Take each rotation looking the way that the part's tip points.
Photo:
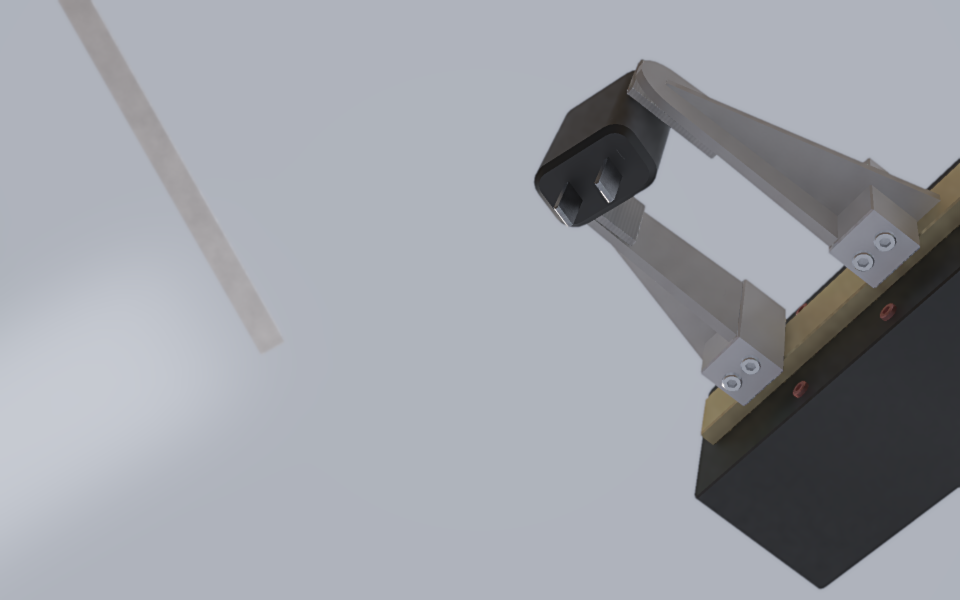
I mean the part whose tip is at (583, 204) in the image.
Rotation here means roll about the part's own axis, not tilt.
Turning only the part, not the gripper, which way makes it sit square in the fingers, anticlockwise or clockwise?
Clockwise

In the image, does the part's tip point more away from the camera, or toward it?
Toward
